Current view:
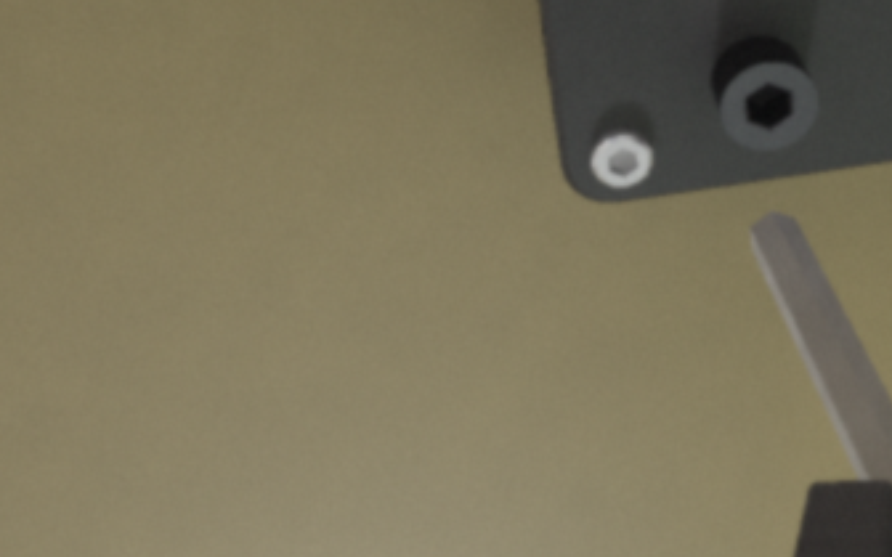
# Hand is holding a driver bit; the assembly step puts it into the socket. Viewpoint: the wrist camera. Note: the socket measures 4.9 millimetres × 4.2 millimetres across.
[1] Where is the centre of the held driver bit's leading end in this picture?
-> (773, 232)
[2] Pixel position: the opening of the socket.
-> (770, 107)
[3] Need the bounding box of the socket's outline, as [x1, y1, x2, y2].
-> [746, 84, 793, 129]
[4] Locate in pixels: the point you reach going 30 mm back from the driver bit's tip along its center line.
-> (868, 425)
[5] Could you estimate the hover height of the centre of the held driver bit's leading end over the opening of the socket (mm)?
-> 12.3 mm
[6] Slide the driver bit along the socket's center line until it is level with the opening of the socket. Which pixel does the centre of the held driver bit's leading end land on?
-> (749, 167)
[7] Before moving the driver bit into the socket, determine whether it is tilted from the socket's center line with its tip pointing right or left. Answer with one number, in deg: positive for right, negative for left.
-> -3
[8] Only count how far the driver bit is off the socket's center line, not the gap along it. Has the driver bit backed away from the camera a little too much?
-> Yes
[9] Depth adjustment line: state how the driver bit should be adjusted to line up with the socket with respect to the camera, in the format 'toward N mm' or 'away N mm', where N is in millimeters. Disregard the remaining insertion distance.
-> toward 5.2 mm
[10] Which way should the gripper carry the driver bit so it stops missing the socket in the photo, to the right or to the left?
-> It should carry it to the right.
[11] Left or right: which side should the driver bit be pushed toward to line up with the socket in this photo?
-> right
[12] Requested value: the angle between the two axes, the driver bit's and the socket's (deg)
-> 3°
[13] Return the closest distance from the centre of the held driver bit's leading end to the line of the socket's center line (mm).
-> 6.4 mm
